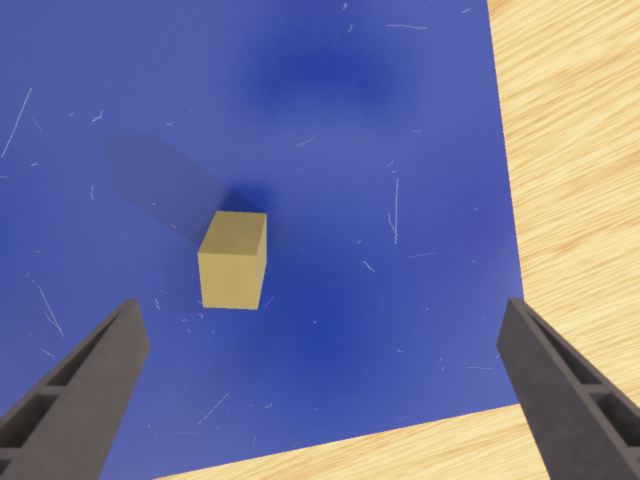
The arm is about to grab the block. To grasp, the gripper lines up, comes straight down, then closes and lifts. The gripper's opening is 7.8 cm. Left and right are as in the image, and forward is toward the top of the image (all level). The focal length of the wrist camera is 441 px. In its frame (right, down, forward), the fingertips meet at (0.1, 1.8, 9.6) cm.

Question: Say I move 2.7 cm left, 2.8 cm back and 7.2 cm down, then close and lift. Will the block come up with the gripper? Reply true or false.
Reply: true

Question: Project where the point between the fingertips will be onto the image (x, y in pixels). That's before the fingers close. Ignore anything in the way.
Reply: (252, 253)

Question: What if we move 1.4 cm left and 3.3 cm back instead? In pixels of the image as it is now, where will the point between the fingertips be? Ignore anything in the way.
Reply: (268, 422)

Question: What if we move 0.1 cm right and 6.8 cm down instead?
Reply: (326, 192)
